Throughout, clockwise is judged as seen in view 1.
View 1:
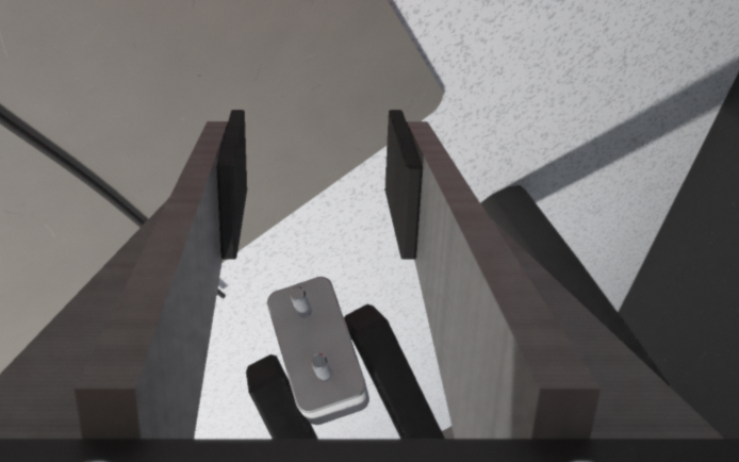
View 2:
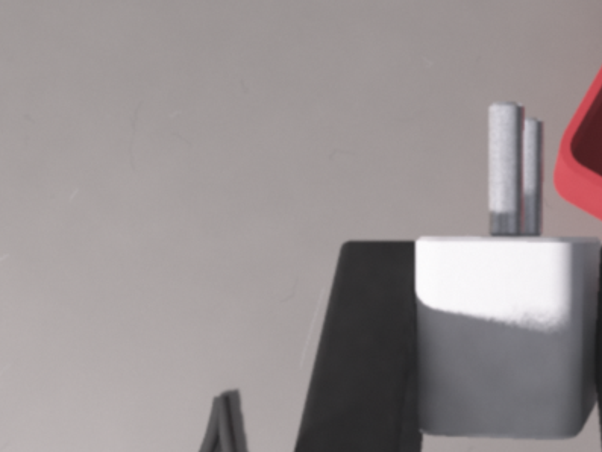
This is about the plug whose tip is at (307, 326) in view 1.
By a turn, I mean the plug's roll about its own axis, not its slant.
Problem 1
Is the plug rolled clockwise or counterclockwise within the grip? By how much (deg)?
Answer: clockwise, 8.8°
